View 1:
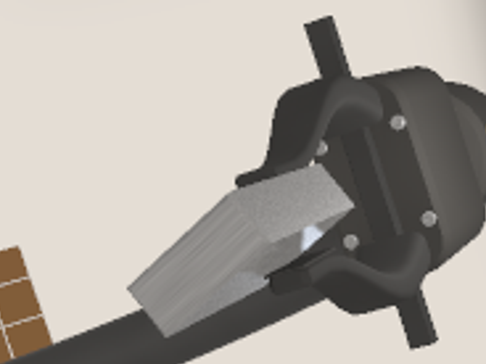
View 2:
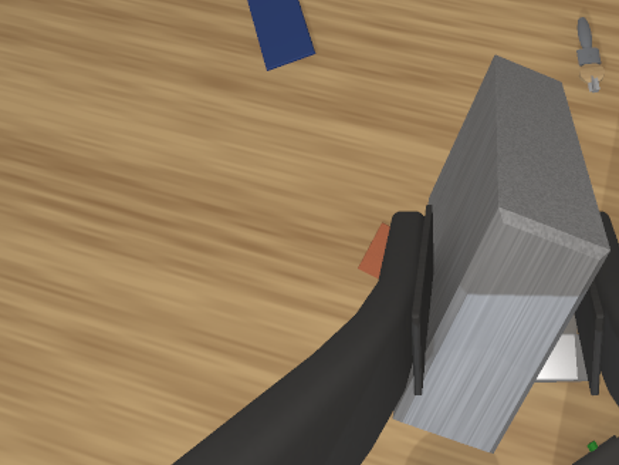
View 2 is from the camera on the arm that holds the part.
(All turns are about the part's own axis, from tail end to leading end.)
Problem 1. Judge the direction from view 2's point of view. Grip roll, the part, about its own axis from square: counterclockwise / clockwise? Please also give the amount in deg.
Clockwise, 23°
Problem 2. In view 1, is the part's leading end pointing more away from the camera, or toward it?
Toward
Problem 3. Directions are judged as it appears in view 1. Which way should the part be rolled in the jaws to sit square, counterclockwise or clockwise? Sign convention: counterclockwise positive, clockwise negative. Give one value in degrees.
-23
